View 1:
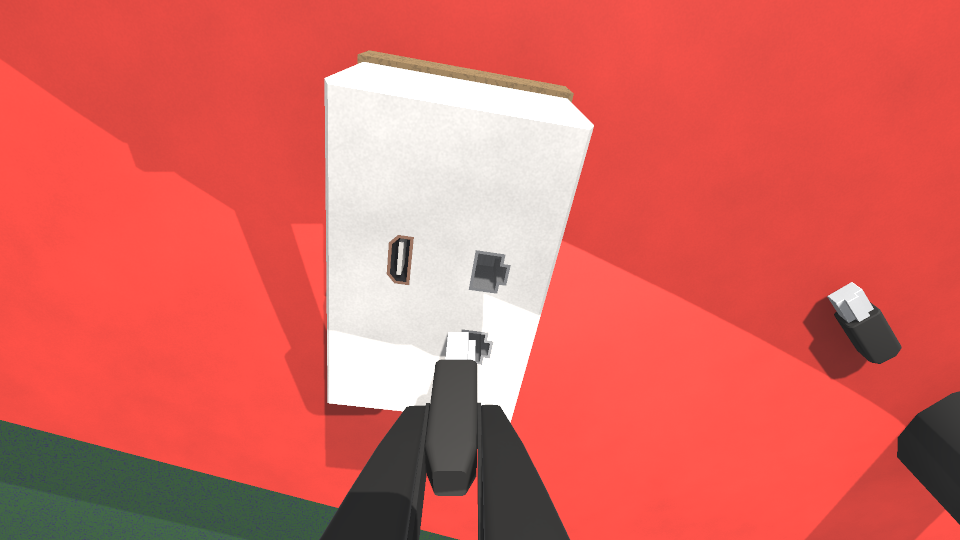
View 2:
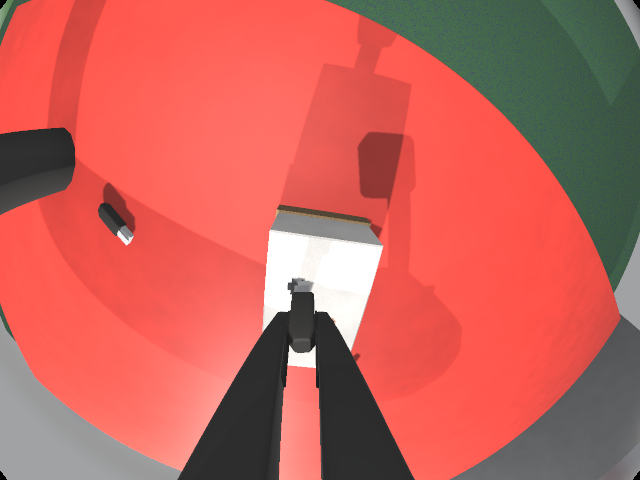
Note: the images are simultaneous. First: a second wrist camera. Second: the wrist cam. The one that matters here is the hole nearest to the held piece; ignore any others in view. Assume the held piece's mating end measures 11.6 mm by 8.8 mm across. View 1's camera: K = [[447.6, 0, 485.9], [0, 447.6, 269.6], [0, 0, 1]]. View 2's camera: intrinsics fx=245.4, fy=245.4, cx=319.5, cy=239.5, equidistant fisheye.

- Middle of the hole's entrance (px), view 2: [296, 287]
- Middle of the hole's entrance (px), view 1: [472, 347]
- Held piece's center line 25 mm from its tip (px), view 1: [455, 401]
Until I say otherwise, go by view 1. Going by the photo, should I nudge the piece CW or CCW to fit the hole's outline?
Nudge it 9° CW.
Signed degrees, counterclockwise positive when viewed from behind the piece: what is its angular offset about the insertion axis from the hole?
+9
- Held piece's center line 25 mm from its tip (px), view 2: [302, 312]
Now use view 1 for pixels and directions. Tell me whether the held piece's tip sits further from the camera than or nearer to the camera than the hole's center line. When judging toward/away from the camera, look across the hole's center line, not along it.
Nearer
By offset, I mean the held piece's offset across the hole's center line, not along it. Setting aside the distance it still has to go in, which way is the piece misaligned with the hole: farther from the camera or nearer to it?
Nearer
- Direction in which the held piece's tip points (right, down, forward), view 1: [-0.01, -0.50, 0.87]
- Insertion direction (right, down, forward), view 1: [-0.01, -0.50, 0.87]
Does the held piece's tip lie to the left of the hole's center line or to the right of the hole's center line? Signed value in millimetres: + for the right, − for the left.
-4.4
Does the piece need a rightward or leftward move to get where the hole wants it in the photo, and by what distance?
Rightward, 4.4 mm
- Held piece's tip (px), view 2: [303, 288]
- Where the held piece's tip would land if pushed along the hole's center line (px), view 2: [303, 288]
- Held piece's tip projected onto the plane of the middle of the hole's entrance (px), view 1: [458, 344]
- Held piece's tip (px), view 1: [458, 345]
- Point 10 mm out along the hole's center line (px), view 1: [471, 368]
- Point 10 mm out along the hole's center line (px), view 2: [295, 295]
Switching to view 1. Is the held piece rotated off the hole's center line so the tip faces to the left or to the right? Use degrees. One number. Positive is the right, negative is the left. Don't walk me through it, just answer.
0
